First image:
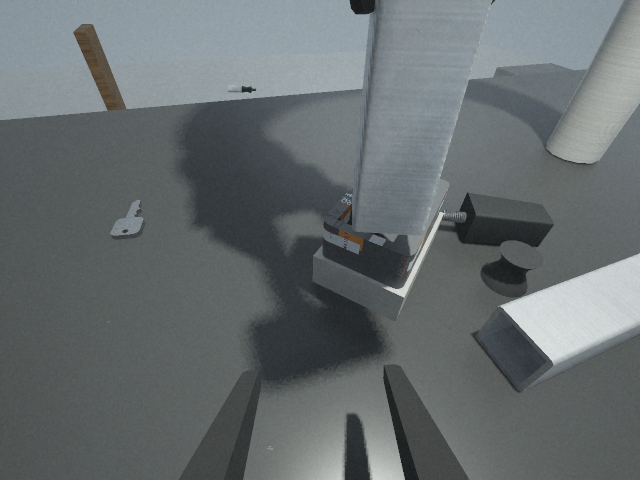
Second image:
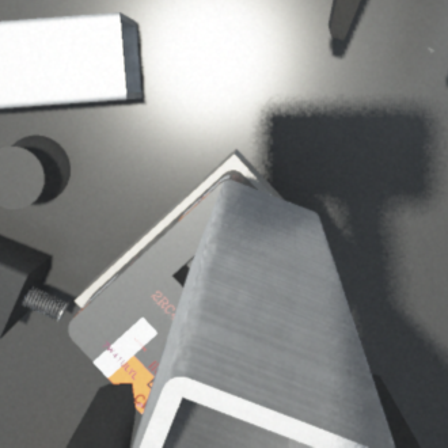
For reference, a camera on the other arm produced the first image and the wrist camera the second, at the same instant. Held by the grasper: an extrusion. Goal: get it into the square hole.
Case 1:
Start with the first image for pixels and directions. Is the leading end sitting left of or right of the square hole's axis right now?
right

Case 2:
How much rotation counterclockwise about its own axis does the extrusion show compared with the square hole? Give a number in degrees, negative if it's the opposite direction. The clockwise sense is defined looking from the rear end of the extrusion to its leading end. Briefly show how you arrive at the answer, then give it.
Across its leading end, its midline runs from [352, 211] to [418, 215]
Matched to the square hole, that would run from [355, 203] to [417, 223]
So it's rolled about 26° counterclockwise
=> 26

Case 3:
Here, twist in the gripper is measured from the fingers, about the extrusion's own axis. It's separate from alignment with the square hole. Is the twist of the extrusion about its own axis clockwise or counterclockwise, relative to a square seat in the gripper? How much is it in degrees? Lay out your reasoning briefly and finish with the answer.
Across its leading end, its midline runs from [352, 211] to [418, 215]
Square in the fingers, that would run from [355, 219] to [413, 207]
So it's rolled about 24° clockwise
=> clockwise, 24°

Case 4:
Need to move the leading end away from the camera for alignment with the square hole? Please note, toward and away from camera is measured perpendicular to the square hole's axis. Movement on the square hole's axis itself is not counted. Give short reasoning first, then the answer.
The first image: leading end at [385, 213], square hole at [376, 214]
The second image: leading end at [254, 242], square hole at [239, 278]
Let g be the gap along the axis, d the offset away from the first image's camera, and s the offset to the right in the first image
s ≈ 3.9 mm
In the first image it looks 1.1 mm out along the axis: 0.79 g + 0.61 d - 0.01 s = 1.1
In the second image it looks -10.7 mm out along the axis: 0.31 g + 0.85 d - 0.43 s = -10.7
Solving: g = 13.4 mm, d = -15.5 mm
=> yes

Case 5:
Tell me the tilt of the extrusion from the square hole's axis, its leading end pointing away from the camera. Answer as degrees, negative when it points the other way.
-4

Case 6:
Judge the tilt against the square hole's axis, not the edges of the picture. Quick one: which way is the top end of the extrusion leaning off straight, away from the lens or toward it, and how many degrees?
Away from the lens, 4°

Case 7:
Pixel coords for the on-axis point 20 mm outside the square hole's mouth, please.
[382, 181]

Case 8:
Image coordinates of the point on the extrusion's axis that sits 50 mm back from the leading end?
[406, 96]

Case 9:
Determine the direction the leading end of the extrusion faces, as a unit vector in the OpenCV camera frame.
[-0.02, 0.78, 0.63]

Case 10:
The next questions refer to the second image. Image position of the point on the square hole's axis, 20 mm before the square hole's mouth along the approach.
[237, 301]

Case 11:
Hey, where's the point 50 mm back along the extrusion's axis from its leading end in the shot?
[251, 320]

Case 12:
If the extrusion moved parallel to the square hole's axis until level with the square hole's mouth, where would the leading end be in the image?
[254, 231]

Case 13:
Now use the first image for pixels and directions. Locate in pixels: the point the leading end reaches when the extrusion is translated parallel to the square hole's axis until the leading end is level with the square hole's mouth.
[380, 234]
